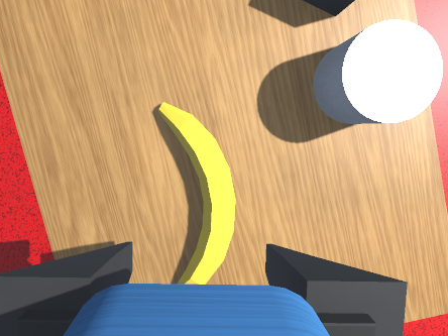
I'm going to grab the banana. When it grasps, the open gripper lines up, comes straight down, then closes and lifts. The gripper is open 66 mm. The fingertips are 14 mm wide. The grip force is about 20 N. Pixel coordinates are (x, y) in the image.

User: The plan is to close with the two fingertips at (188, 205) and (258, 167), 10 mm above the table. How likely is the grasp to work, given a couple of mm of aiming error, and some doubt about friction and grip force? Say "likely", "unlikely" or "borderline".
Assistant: borderline
